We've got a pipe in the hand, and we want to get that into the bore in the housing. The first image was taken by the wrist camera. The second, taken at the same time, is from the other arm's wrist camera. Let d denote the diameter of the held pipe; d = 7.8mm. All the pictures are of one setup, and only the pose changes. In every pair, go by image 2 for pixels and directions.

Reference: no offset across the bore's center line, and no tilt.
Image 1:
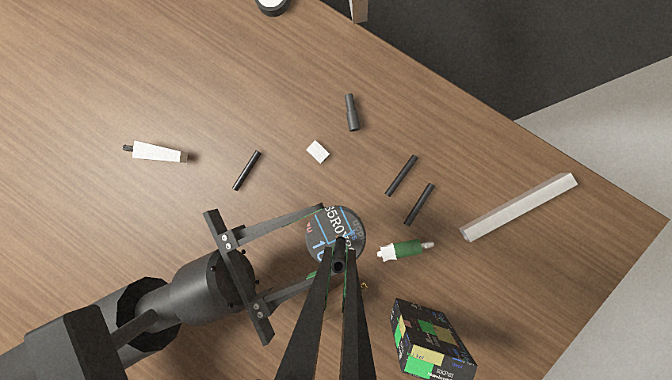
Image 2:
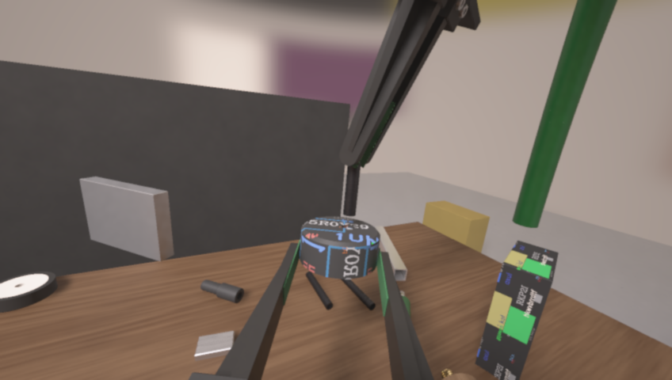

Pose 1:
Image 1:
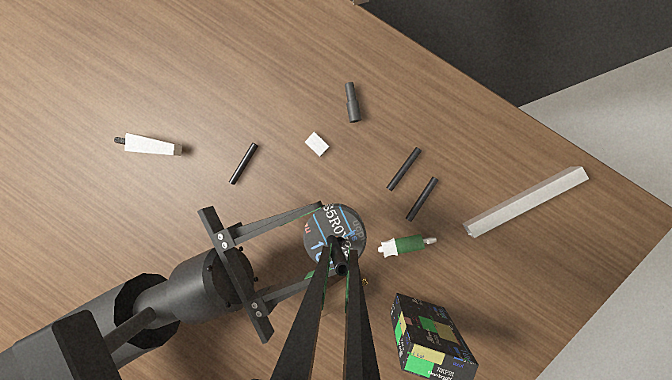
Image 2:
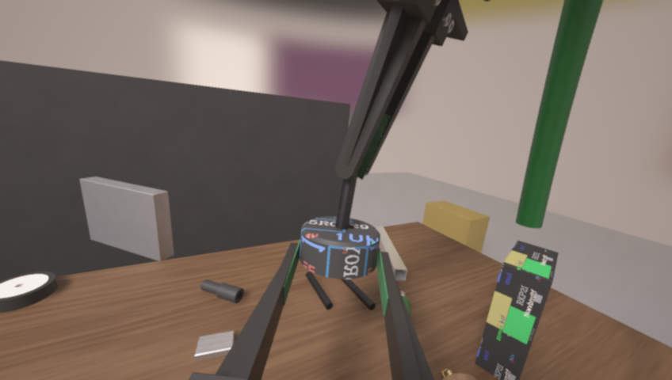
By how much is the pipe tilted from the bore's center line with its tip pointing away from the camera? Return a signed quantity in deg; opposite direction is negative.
-8.3
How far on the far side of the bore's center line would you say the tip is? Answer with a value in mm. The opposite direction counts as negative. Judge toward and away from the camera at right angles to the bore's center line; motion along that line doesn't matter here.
-5.1
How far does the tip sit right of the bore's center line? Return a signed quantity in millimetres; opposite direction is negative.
-3.9
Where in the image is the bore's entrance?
(348, 226)

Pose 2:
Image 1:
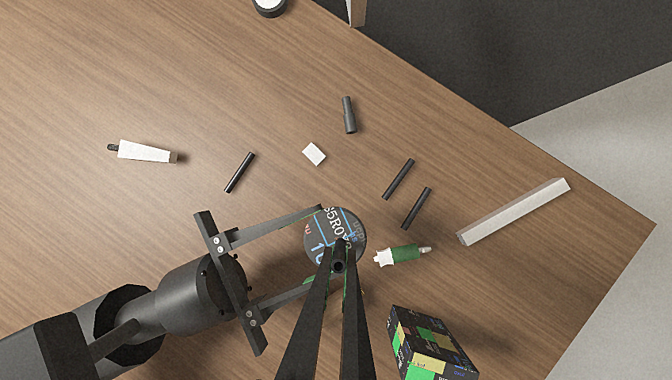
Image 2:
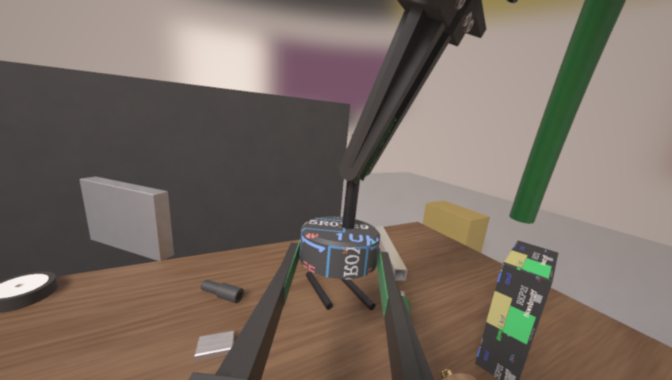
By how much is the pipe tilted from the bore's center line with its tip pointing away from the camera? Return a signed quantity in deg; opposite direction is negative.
3.1
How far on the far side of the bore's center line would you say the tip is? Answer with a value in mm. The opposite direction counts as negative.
0.0
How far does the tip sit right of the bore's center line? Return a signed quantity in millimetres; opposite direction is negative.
0.0
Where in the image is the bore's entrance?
(348, 226)

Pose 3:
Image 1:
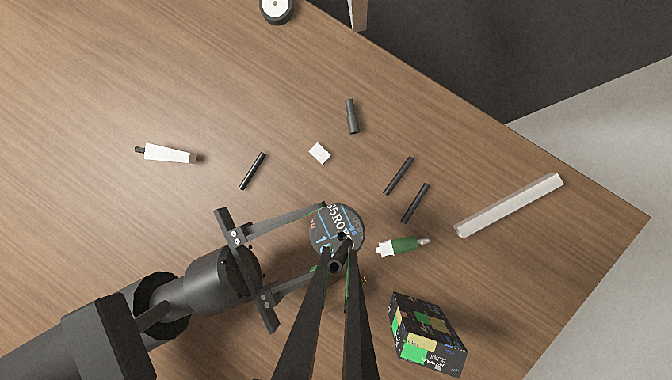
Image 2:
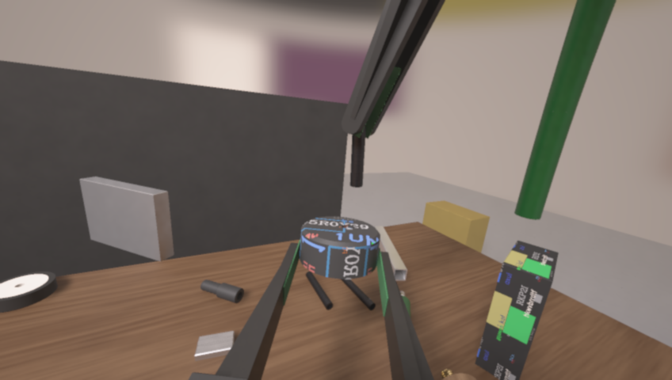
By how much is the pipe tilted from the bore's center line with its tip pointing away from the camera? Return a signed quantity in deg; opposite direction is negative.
7.6
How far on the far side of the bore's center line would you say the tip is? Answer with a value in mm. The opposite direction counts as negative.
4.6
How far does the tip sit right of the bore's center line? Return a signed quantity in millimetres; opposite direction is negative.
2.5
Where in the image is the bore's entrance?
(348, 226)
